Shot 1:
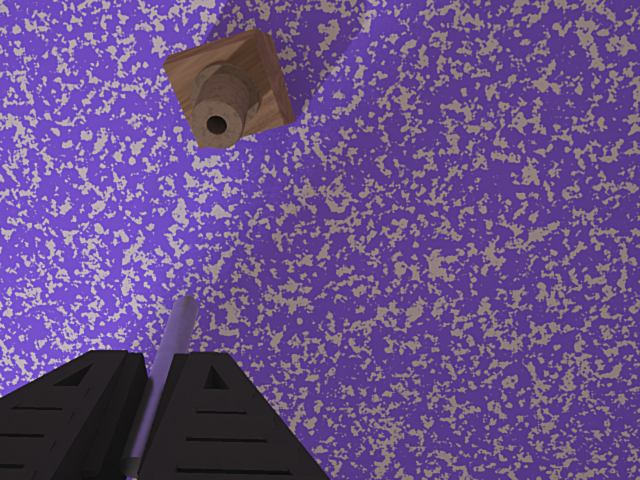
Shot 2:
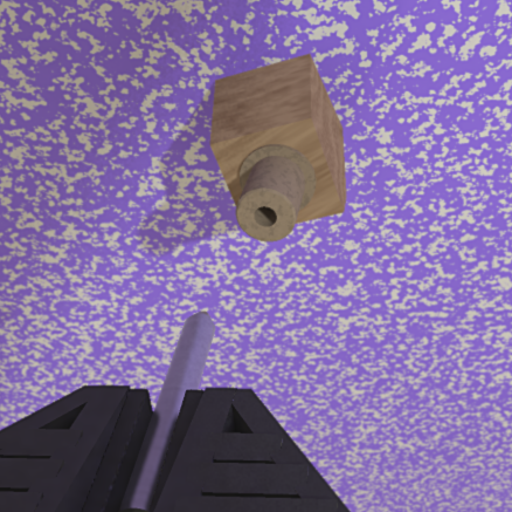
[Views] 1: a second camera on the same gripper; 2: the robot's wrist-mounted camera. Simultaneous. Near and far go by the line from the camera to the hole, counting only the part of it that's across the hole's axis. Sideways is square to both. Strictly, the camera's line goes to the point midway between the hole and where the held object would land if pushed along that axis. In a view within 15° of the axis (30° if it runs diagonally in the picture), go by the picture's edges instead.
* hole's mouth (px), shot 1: (216, 125)
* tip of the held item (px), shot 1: (189, 298)
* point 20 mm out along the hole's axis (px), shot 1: (202, 172)
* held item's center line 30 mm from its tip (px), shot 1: (140, 452)
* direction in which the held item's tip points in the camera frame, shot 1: [0.03, -0.55, 0.83]
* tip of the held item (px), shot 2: (203, 315)
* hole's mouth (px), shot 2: (265, 216)
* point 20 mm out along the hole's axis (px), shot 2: (245, 276)
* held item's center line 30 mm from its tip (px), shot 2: (143, 503)
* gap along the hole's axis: 44 mm
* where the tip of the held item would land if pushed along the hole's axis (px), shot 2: (260, 169)
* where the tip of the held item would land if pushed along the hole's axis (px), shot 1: (221, 166)
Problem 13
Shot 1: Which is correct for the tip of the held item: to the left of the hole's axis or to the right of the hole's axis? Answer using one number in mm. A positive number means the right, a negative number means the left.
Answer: 3
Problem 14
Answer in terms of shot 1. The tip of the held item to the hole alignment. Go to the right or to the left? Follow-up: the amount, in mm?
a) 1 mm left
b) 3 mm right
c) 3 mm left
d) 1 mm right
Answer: c
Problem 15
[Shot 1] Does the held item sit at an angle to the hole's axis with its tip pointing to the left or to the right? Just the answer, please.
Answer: right
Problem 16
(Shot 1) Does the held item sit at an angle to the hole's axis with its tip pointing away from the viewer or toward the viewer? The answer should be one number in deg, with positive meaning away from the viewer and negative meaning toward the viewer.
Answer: 0.9
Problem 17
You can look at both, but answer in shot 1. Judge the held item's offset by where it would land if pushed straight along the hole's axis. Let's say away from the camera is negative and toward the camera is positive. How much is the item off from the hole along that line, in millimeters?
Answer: -9 mm
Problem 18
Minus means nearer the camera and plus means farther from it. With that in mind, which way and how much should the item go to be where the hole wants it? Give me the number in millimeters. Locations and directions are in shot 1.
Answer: -9 mm
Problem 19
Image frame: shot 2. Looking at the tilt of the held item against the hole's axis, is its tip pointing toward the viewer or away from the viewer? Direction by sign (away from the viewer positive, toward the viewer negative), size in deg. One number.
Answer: -0.8
